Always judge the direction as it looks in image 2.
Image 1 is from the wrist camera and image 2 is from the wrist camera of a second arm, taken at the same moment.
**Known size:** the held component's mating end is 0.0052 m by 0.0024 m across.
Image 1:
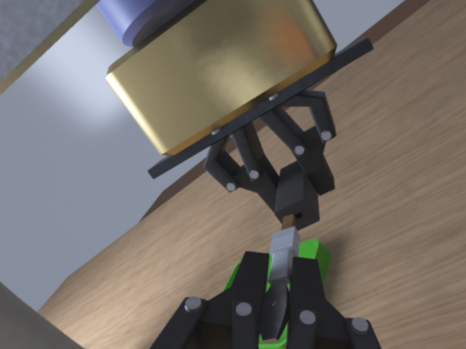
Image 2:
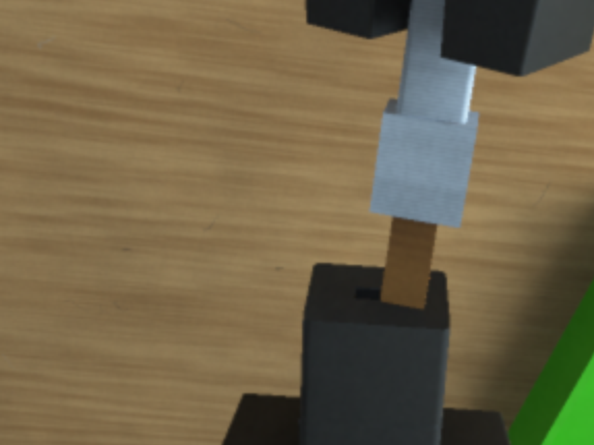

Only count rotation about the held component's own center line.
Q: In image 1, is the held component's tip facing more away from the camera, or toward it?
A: Away

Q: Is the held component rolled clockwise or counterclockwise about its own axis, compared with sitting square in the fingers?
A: Counterclockwise
